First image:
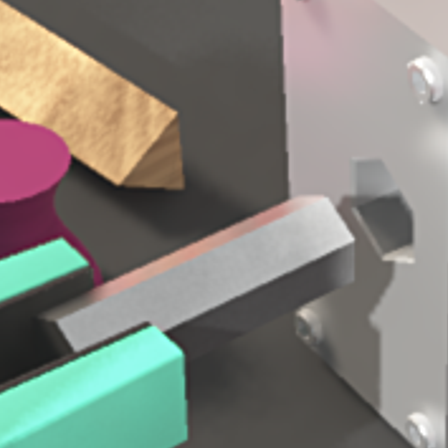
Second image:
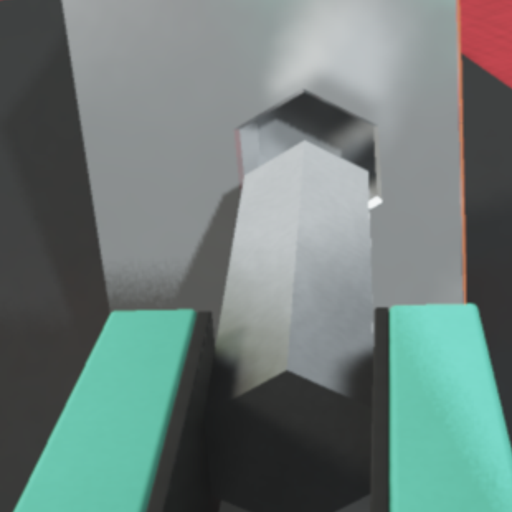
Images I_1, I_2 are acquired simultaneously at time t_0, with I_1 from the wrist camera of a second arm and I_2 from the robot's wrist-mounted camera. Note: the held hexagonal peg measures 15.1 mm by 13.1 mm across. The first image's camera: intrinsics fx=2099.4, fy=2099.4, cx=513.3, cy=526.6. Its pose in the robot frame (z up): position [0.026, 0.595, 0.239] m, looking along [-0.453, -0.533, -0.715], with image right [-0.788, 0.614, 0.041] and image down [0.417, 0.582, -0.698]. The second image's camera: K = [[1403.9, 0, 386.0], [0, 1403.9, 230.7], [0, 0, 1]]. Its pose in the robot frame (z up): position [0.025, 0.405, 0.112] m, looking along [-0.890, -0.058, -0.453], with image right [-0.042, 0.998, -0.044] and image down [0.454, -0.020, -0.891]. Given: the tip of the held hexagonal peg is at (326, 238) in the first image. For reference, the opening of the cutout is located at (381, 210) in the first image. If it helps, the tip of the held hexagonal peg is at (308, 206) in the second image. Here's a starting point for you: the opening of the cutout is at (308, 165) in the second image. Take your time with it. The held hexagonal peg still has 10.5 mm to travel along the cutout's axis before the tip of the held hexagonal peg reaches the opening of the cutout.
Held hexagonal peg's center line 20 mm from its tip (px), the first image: (216, 290)
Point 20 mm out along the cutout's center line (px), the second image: (290, 247)
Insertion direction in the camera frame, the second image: [0.04, -0.45, 0.89]
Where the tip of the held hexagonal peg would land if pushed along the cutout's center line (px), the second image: (316, 165)
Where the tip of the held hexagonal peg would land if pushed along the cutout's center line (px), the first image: (384, 213)
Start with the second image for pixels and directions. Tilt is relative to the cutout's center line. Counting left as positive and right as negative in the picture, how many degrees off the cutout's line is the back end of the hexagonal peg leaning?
-3°
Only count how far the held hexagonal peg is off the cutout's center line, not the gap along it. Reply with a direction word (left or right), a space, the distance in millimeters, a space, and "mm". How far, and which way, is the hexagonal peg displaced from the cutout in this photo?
right 0.9 mm
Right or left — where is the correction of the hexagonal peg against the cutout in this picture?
Left
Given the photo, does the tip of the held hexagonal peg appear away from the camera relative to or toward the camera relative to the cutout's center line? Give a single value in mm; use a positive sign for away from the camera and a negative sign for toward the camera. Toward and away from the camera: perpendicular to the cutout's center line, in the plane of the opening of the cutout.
-0.2
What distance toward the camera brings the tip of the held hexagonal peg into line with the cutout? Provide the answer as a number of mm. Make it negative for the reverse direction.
-0.2
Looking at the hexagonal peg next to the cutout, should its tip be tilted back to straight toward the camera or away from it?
Its tip should be tilted back toward the camera.
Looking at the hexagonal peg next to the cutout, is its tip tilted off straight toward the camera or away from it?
Its tip is tilted off away from the camera.
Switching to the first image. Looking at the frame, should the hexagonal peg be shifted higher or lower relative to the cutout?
Higher
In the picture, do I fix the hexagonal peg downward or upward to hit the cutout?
Fix it upward in the picture.
